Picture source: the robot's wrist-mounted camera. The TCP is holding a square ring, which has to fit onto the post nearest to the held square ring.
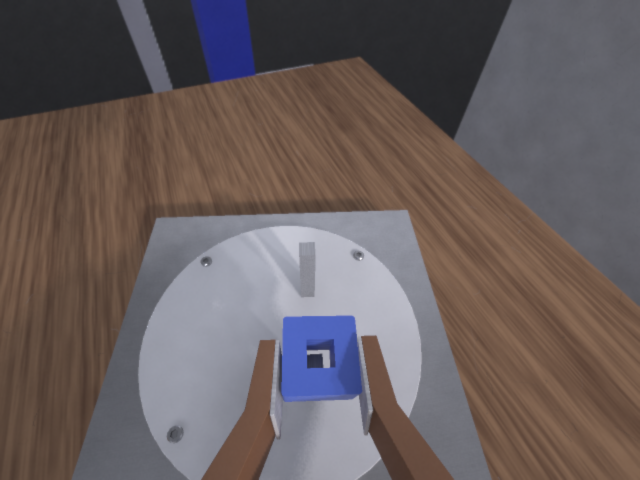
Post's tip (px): x=312, y=364
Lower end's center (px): x=317, y=363
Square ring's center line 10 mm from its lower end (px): x=319, y=357
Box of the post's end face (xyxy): [302, 353, 323, 375]
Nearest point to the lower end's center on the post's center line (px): x=312, y=363
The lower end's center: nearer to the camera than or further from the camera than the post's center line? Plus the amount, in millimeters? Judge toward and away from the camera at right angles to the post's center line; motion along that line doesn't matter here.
0.1 mm further
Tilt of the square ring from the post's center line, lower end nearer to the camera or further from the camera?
Further
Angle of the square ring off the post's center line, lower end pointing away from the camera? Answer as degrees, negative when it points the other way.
5
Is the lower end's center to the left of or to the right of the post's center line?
Right
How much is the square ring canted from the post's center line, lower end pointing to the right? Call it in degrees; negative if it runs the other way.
-3
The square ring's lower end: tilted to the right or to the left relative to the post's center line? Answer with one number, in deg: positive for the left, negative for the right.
3
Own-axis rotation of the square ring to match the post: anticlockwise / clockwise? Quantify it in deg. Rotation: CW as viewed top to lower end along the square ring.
1 degree anticlockwise
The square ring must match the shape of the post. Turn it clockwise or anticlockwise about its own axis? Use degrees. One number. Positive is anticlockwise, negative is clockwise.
1
